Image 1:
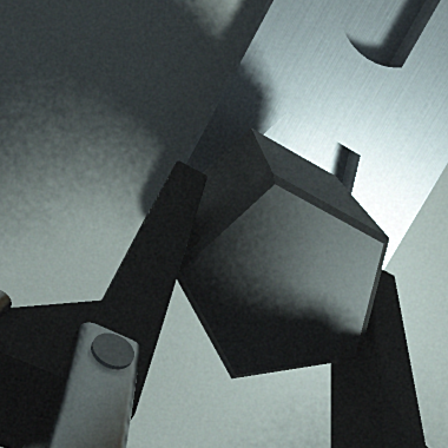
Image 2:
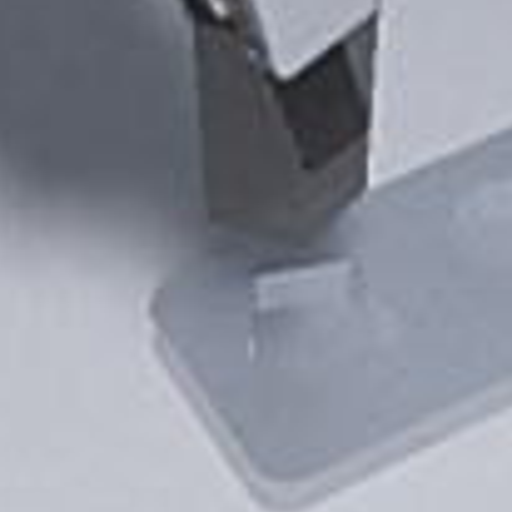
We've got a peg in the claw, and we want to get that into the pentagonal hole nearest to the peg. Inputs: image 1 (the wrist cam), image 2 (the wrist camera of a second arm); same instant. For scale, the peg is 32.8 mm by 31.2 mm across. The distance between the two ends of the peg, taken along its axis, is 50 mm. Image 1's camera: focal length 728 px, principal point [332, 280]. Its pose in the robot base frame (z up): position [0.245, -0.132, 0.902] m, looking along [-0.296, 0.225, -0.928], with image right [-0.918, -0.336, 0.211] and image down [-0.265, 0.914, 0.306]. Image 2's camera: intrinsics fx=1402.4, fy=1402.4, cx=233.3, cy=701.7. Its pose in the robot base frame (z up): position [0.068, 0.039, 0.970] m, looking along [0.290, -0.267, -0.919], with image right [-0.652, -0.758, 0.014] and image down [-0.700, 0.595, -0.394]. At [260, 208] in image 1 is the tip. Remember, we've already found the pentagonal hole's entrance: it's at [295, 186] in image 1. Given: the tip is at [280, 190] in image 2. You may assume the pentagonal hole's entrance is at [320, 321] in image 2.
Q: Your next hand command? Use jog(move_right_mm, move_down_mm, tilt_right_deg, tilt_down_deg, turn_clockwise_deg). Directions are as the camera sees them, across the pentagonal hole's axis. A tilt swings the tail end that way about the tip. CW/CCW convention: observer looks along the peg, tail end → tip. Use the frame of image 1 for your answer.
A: jog(12.6, 1.7, 2, -1, 0)
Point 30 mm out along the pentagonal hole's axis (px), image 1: [317, 211]
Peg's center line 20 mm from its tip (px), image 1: [269, 234]
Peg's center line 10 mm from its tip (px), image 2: [280, 152]
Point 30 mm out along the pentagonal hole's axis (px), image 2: [331, 226]
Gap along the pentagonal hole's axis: 32 mm
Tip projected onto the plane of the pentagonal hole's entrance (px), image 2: [274, 293]
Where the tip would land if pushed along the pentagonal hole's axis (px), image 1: [245, 181]
